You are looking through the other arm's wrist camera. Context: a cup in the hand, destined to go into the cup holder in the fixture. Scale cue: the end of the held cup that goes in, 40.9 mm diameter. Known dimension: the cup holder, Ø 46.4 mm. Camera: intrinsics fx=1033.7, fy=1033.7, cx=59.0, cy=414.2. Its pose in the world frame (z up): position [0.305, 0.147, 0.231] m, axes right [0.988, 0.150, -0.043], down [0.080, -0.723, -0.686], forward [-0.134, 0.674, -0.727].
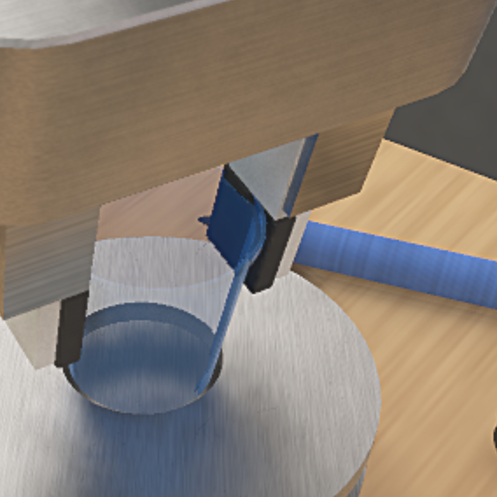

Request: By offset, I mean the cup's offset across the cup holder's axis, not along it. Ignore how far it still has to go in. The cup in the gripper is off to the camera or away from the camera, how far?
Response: To the camera, 3 mm.
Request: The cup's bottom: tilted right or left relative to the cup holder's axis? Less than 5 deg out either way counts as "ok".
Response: ok
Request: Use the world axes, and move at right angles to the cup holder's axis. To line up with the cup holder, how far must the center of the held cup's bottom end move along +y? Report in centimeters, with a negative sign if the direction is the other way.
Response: 0.3
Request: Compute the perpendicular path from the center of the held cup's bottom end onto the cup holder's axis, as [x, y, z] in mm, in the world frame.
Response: [-0.1, 3.3, 0.0]
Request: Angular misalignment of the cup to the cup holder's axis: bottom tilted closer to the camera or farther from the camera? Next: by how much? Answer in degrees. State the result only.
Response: farther, 1.7 deg
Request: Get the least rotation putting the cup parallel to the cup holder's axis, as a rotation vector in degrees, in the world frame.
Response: [-1, -3, 0]
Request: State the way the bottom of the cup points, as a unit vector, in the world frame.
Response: [-0.04, 0.03, -1.00]
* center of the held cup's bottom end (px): [140, 360]
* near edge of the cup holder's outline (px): [140, 413]
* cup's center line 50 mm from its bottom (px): [152, 217]
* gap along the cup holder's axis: 0.1 cm
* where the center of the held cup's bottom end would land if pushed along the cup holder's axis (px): [140, 363]
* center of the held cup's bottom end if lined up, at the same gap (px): [141, 351]
